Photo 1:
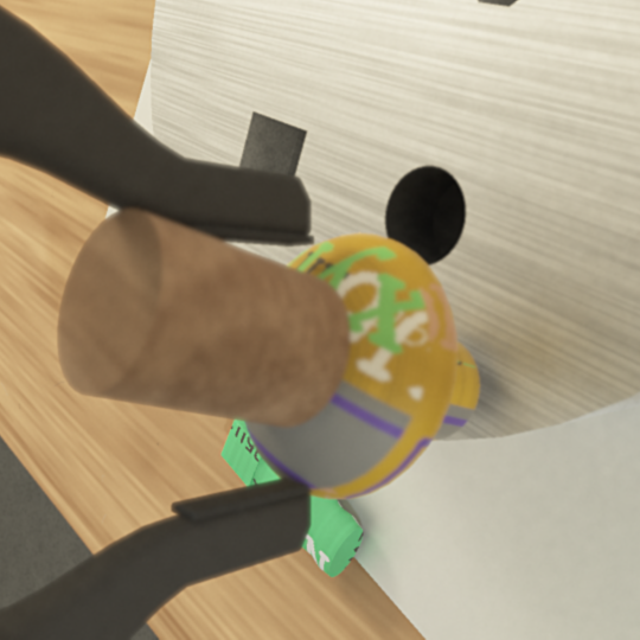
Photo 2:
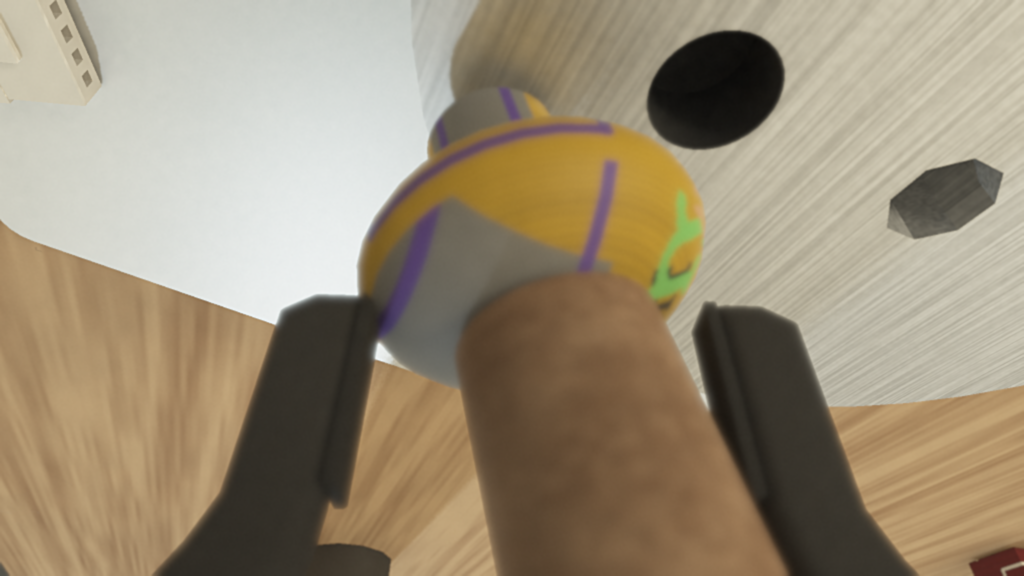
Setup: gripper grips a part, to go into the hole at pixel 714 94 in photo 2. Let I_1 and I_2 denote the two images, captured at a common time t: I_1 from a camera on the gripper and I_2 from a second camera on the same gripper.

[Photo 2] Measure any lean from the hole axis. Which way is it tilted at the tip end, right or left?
left
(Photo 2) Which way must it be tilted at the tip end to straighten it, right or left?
right
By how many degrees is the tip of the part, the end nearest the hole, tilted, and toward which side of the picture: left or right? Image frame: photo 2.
13° to the left
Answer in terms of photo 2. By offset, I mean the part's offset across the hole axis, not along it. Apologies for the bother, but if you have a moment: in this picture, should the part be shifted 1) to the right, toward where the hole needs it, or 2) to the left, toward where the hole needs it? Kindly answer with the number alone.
1
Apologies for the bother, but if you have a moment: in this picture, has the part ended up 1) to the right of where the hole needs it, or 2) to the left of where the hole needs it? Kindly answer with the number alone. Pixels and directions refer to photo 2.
2
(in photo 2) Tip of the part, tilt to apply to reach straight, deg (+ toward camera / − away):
-4°
